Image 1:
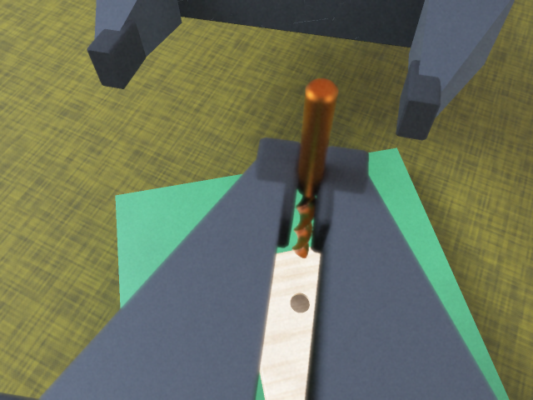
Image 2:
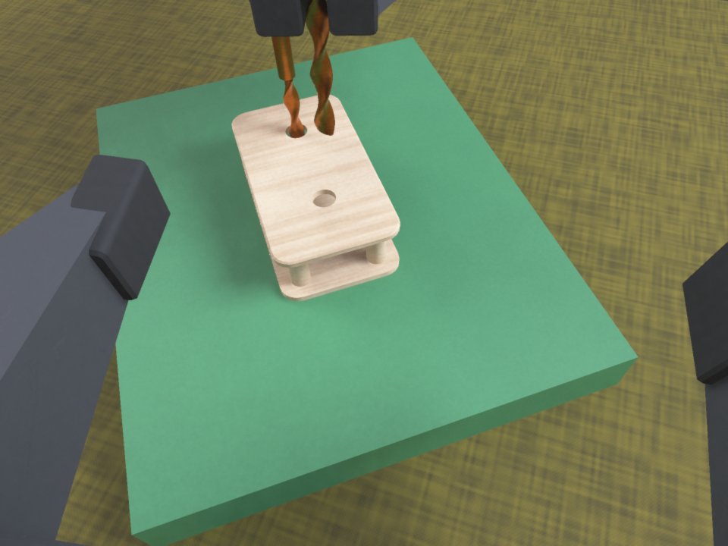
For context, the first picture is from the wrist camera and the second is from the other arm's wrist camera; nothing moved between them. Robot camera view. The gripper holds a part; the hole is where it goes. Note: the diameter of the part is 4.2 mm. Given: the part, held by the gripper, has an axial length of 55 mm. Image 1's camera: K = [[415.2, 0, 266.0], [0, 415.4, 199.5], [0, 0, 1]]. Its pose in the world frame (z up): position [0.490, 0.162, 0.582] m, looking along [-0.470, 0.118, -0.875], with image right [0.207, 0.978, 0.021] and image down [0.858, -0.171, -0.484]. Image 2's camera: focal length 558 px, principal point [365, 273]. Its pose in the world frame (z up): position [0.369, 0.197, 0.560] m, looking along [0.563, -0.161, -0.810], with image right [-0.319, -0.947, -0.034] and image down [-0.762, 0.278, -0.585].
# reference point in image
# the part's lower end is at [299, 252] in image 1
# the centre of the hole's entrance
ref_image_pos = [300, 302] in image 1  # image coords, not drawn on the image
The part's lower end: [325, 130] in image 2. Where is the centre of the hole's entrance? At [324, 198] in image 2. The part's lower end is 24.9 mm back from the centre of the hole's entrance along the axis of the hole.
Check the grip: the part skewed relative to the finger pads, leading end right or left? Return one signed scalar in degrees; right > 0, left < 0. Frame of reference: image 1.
+2
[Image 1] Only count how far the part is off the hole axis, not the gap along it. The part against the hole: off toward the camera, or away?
away
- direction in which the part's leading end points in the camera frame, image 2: [-0.01, 0.58, 0.81]
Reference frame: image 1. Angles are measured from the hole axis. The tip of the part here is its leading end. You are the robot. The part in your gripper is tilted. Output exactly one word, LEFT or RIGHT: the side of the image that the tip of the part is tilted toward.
RIGHT
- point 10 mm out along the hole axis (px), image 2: [319, 167]
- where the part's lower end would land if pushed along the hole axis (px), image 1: [292, 283]
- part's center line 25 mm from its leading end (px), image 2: [316, 8]
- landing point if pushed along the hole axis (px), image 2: [334, 214]
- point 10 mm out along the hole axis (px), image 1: [303, 292]
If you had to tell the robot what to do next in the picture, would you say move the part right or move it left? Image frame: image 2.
I'd say move it left.
